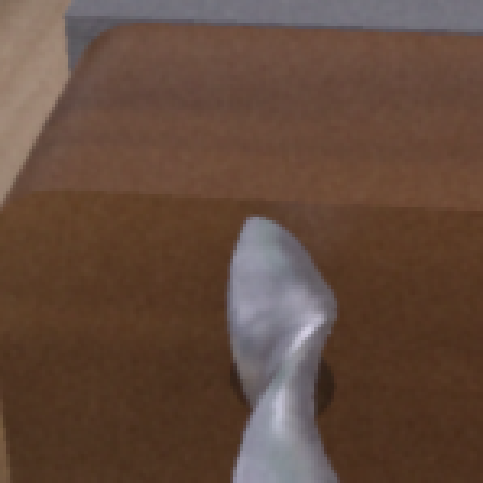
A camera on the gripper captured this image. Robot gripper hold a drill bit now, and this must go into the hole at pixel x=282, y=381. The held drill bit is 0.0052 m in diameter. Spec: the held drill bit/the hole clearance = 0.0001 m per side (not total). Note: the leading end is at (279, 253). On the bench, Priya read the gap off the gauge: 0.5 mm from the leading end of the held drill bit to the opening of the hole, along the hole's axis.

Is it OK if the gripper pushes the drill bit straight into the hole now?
Not yet. Tilt the drill bit's rear end 12 deg to the left, pivoting on its leading end. Shift the drill bit 1.7 mm to the right and 8.1 mm away from the viewer. Then guide it straight in.
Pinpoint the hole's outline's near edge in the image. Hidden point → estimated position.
(292, 340)
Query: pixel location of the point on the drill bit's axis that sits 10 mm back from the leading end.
(287, 401)
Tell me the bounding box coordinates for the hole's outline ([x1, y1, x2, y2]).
[230, 338, 334, 424]
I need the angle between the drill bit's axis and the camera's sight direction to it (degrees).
38 deg
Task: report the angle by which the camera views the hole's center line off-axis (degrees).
42 deg
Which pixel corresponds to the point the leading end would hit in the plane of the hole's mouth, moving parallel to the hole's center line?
(281, 246)
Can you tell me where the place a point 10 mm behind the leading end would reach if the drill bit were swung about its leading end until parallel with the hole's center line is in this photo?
(241, 398)
